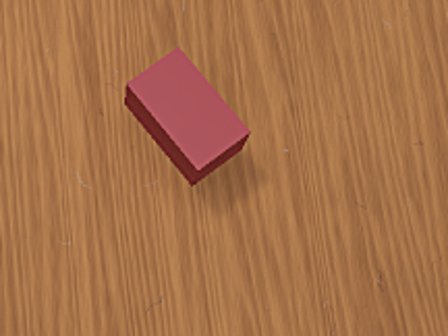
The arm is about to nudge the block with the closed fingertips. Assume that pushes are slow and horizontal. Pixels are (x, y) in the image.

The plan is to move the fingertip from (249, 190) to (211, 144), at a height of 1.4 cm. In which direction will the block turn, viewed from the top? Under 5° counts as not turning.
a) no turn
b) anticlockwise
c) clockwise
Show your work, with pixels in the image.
In the image, it goes mostly up.
The center of mass is at (185, 117).
The push's line passes through the center of mass.
Pushing up, through the center of mass, slides it with almost no turn.
Answer: a
